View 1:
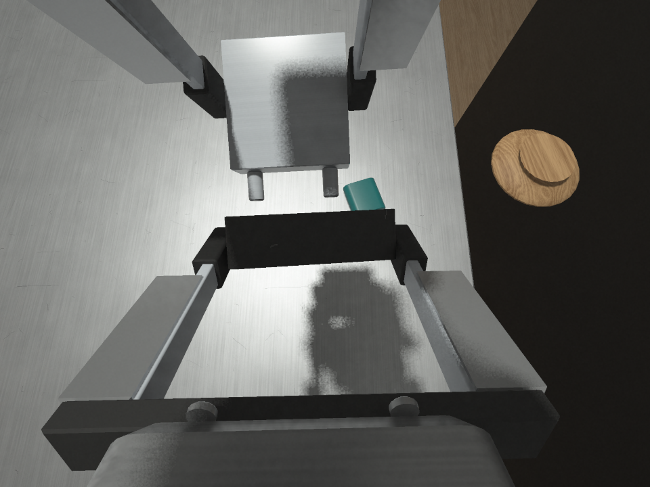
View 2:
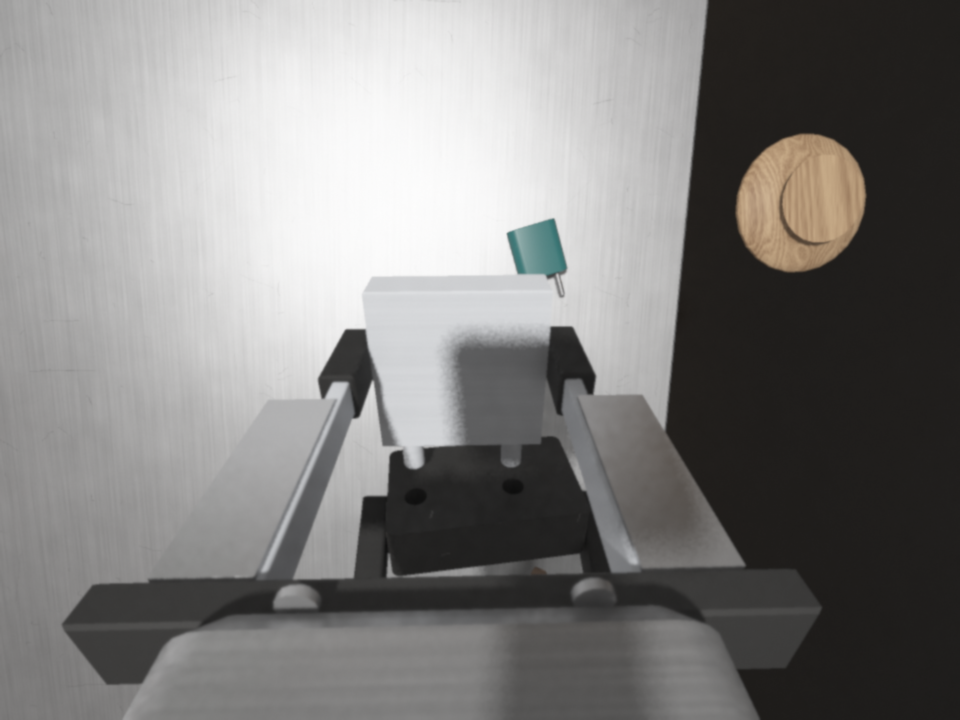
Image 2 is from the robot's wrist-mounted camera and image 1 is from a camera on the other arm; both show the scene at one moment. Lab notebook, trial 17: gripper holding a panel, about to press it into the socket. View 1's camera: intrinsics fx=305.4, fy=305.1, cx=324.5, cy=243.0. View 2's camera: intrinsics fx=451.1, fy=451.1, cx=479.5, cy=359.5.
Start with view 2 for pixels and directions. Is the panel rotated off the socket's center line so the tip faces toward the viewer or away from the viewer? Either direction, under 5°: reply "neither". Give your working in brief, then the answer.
If it were straight, the panel would be seen about 48° from end-on
It's seen about 48° from end-on
Its back end leans 48 - 48 = 0°
=> neither
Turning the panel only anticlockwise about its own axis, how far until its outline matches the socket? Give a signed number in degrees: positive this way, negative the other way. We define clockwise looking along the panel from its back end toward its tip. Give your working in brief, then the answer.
Across its tip, its midline runs from (405, 463) to (520, 461)
Matched to the socket, that would run from (404, 467) to (519, 456)
So it's rolled about 7° clockwise
=> 7
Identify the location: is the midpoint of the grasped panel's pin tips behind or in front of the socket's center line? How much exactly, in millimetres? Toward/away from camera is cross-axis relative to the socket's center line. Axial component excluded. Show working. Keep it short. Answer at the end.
View 2: tip at (462, 462), socket at (465, 491)
View 1: tip at (293, 199), socket at (294, 213)
Let g be the gap along the axis, d the offset away from view 2's camera, and s the offset to the right in view 2
s ≈ -0.4 mm
In view 2 it looks 8.9 mm out along the axis: 0.7 g + 0.72 d = 8.9
In view 1 it looks 6.0 mm out along the axis: 1.0 g - 0.01 d = 6.0
Solving: g = 6.1 mm, d = 6.5 mm
=> Behind, 6.5 mm
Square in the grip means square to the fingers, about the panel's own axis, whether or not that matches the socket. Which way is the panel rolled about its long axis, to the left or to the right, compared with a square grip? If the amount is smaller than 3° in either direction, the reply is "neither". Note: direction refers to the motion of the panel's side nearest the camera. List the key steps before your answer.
Across its tip, its midline runs from (405, 463) to (520, 461)
Square in the fingers, that would run from (405, 463) to (520, 461)
So it's rolled about 0°
=> neither
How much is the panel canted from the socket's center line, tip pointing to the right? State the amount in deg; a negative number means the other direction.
0
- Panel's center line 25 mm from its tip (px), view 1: (290, 136)
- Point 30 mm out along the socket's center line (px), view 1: (289, 135)
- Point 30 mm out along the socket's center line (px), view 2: (463, 413)
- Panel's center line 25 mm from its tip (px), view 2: (461, 397)
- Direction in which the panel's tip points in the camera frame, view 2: [0.00, 0.87, 0.49]
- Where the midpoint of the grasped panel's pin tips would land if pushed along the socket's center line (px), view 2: (463, 476)
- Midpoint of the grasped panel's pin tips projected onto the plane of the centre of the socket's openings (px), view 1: (294, 213)
